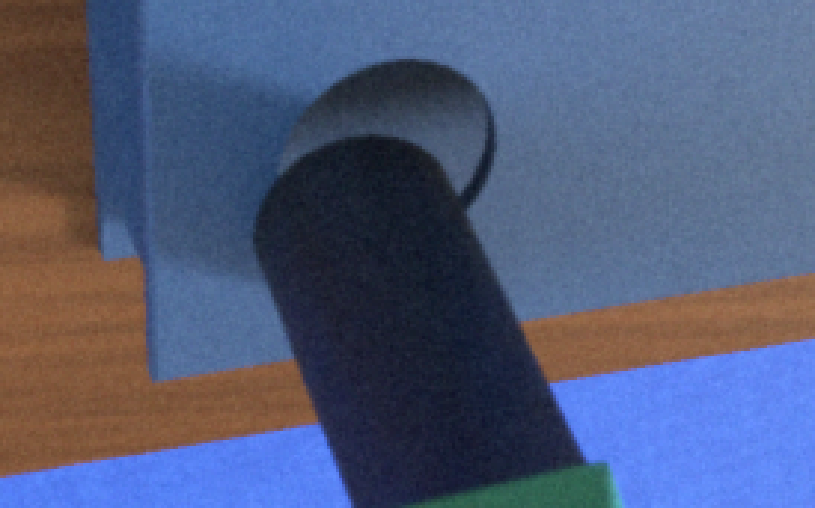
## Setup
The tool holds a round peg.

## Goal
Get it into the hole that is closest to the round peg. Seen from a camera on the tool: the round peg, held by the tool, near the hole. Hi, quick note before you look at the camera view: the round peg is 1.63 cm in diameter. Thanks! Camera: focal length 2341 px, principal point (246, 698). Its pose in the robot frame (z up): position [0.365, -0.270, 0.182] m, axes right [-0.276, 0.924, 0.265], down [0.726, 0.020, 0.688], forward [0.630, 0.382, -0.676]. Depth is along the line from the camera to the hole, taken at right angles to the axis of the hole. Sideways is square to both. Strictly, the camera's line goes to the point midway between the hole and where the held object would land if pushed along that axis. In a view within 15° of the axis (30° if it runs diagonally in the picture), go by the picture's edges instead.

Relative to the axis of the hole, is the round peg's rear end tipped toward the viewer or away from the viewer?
Away

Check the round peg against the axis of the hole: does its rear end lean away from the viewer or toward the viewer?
Away

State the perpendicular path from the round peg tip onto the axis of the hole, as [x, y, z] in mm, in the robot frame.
[-4.5, 2.0, 0.0]

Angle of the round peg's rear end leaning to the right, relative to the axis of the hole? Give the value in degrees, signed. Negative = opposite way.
-3

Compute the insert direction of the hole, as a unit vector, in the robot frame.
[0.00, 0.00, -1.00]

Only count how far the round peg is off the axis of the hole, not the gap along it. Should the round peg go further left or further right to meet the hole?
right

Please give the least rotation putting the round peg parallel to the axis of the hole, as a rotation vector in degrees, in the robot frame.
[-1, -3, 0]

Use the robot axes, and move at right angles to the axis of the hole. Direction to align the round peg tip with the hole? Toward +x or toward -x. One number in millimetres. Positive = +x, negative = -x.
-5

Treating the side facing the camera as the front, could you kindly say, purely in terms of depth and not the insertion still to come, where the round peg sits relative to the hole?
Behind it

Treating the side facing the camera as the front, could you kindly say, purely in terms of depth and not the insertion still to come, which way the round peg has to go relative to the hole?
Toward the front
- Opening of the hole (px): (387, 162)
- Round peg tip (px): (353, 222)
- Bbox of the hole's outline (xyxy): [278, 59, 495, 259]
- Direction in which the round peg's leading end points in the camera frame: [-0.23, -0.73, 0.65]
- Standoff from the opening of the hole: 2 mm
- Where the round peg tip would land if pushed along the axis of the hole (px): (347, 210)
